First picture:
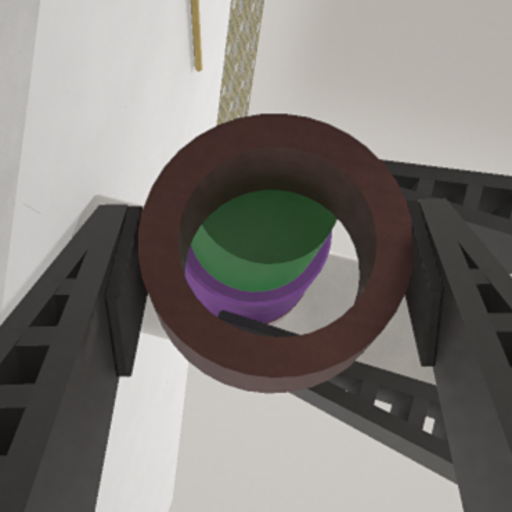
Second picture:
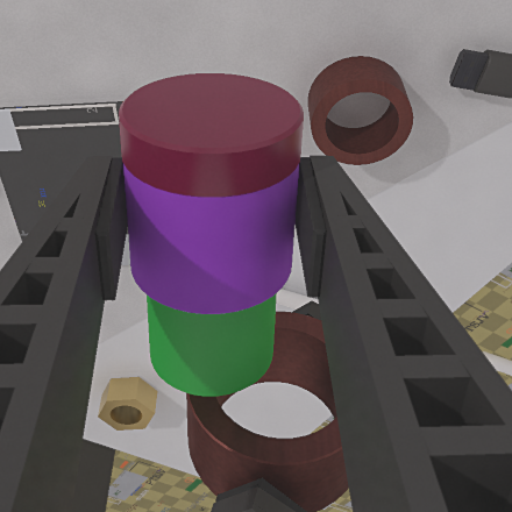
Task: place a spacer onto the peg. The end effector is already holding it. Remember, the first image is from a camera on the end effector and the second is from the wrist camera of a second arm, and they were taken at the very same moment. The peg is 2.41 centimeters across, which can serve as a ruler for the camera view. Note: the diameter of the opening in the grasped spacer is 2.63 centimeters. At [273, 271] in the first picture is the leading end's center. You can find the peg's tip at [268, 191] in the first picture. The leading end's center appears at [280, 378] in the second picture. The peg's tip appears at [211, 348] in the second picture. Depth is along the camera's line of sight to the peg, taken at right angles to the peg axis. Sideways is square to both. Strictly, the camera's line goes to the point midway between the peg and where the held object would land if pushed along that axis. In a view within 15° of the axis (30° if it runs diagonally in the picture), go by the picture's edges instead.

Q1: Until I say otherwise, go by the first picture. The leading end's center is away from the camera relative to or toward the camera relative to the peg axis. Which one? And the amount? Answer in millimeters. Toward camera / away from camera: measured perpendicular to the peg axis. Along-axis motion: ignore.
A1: 12.8 mm toward
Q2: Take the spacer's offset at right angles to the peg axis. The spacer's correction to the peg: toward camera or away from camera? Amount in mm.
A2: Away from camera, 12.8 mm.
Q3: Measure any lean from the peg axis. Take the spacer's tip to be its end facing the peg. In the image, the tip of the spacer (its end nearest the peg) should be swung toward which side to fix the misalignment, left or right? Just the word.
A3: left
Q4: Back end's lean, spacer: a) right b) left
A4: b
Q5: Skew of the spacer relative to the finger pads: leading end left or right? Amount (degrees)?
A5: 3° left
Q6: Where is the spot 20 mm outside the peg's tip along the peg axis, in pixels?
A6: [285, 145]
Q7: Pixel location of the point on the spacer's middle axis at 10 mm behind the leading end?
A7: [276, 253]
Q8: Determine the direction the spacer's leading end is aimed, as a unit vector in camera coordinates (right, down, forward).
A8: [-0.12, 0.32, 0.94]
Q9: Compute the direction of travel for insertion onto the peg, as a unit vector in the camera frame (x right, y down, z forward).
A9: [-0.20, 0.30, 0.93]
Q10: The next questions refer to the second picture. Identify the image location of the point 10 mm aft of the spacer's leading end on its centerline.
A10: [277, 411]
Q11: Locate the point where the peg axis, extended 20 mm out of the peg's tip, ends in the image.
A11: [211, 419]
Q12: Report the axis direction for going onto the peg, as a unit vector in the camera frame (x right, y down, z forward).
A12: [0.03, -0.87, -0.49]
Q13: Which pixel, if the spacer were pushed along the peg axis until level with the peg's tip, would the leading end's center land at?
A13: [281, 364]
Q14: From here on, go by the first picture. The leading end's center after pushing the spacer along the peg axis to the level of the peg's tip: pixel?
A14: [270, 276]
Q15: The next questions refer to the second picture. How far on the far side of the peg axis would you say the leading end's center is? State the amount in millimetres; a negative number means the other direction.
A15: -3.7
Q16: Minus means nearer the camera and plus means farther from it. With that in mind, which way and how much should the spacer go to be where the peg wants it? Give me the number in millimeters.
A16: +3.7 mm
